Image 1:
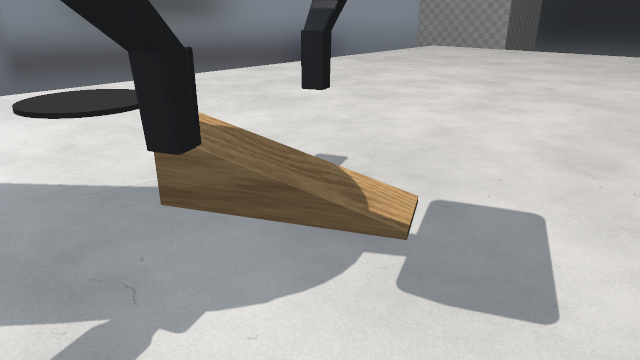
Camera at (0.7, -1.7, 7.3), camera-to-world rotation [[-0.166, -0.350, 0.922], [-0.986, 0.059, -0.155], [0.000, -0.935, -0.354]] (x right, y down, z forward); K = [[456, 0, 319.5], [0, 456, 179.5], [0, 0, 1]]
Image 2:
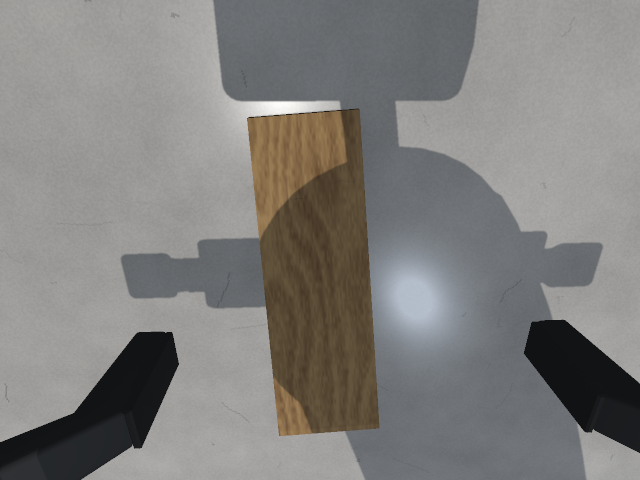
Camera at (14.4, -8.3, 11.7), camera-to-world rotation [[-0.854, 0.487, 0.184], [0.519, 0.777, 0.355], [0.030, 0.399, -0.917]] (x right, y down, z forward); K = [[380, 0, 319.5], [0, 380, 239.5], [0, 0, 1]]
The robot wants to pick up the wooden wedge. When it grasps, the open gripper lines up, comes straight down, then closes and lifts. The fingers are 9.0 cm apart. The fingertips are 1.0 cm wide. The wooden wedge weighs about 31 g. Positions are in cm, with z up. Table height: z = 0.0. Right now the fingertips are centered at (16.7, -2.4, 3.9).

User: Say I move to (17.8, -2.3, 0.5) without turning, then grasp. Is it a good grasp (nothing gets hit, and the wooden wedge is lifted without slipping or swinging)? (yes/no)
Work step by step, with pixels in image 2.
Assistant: Open fingertips: (183, 298) and (444, 291)
Their height above the table: 0.5 cm
Way in: clear.
The fingers overlap it by 1.7 cm from their tips.
Width at the pads: 3.2 cm
Once gripped, the pads press on it head-on.
Weight: about 31 g
Center of mass: (319, 307), 0.2 cm horizontally from the middle of where it's gripped
The pads can hold that.
Answer: yes

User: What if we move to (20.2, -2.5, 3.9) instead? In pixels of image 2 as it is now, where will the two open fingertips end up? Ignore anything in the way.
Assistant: (69, 401) and (401, 390)
